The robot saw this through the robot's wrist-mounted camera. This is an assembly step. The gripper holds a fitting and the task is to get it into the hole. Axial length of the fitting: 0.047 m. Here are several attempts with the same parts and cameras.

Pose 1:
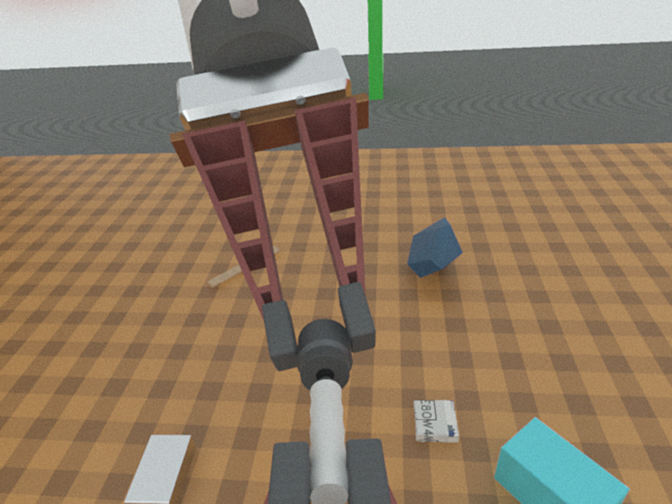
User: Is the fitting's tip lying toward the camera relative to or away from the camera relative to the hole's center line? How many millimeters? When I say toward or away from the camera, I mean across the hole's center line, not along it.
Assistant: 0.0 mm

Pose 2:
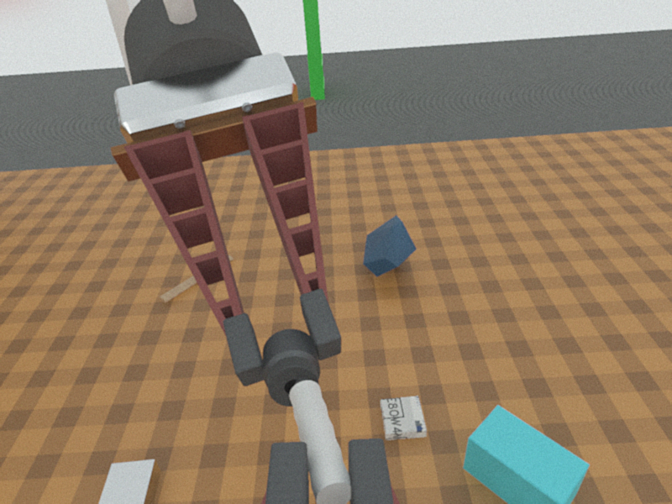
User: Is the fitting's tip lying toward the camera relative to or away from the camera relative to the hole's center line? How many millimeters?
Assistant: 2.2 mm toward
